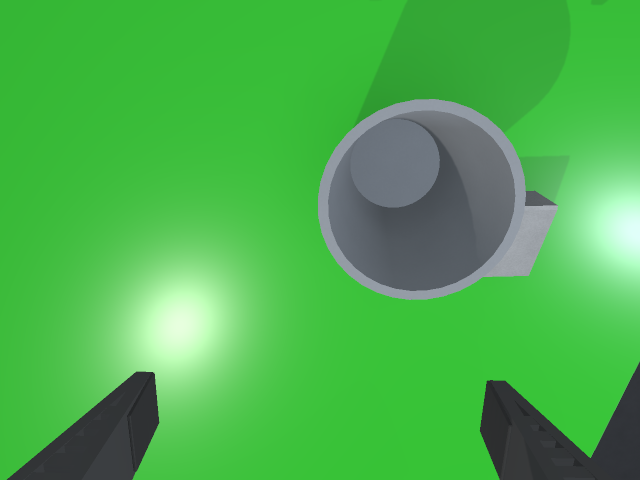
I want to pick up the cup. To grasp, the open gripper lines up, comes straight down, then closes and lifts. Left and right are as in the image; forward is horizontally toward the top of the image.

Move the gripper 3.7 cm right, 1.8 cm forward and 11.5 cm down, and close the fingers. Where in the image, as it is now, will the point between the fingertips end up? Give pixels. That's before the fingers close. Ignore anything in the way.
(411, 200)

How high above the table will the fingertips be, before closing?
3.3 cm

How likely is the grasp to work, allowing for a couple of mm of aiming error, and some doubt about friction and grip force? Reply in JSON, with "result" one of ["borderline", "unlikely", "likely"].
{"result": "borderline"}

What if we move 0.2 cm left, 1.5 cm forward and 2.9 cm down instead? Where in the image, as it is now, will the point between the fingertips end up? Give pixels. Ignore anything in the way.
(315, 292)

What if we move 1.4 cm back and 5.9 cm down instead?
(322, 331)
